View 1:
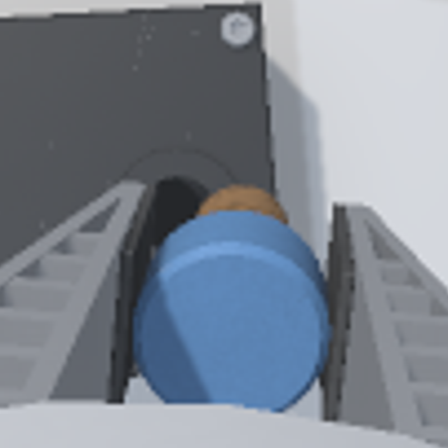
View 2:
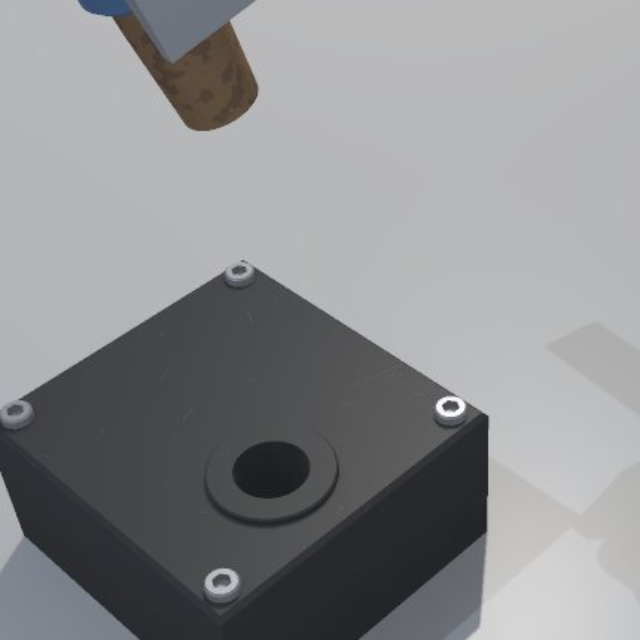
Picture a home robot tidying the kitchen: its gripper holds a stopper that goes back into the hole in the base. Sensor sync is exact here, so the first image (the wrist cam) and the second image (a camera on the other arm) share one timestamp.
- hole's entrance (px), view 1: (177, 215)
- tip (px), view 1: (241, 231)
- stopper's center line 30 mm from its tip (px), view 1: (233, 316)
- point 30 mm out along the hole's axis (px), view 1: (189, 219)
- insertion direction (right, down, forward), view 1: [-0.18, 0.08, 0.98]
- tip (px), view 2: (220, 102)
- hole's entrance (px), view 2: (271, 469)
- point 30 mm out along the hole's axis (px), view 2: (253, 356)
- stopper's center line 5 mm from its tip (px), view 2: (205, 76)
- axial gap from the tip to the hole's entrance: 83.9 mm
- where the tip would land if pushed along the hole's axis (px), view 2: (278, 476)
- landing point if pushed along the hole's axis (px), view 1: (191, 216)
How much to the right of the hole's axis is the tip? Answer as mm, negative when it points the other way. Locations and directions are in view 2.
1.1
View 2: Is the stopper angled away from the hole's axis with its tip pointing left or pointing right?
right
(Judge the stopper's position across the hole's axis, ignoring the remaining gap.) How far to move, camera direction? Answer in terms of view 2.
2.4 mm away from the camera.
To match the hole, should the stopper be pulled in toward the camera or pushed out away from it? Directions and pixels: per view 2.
Pushed out
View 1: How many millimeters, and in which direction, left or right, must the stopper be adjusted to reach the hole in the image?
2.6 mm, left
